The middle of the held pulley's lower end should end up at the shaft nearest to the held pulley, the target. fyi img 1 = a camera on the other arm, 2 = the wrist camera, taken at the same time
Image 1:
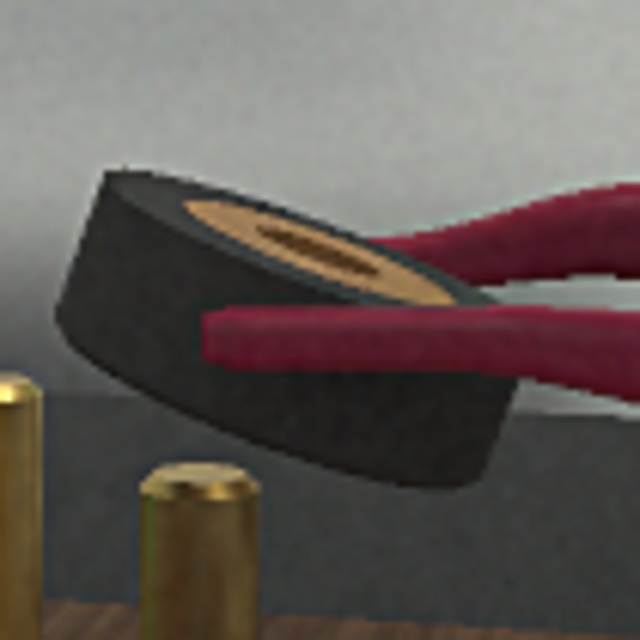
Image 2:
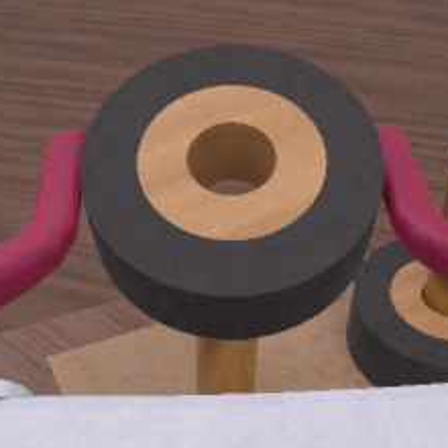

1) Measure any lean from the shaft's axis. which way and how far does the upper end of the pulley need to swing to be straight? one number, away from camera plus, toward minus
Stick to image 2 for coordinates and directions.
+20°
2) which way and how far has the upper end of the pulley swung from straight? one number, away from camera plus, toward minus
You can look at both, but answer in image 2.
-20°
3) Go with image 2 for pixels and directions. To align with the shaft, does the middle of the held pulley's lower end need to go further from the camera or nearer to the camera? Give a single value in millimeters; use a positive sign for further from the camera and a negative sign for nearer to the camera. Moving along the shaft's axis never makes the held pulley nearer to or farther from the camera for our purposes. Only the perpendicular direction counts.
+5.0
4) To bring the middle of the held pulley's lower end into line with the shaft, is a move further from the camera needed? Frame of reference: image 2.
Yes
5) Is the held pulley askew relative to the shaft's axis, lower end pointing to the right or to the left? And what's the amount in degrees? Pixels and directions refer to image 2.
Right, 1°
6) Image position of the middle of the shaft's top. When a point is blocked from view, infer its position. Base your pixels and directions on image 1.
[199, 473]
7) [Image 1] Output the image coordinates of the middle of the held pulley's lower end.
[264, 398]
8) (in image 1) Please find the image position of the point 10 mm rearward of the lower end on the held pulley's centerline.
[308, 278]
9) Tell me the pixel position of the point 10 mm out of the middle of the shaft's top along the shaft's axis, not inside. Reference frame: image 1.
[198, 345]
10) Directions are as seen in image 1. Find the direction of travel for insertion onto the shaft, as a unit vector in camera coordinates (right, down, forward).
[0.01, 1.00, 0.07]
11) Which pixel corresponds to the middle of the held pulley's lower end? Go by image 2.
[232, 214]
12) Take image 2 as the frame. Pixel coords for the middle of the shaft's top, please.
[231, 224]
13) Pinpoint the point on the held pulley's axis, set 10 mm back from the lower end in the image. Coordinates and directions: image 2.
[231, 169]
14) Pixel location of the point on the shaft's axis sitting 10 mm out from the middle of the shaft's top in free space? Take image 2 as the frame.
[233, 164]
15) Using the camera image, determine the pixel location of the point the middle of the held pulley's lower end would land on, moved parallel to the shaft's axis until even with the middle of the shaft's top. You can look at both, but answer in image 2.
[231, 249]
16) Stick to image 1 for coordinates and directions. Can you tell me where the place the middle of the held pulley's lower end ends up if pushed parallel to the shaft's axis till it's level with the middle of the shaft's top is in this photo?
[264, 474]
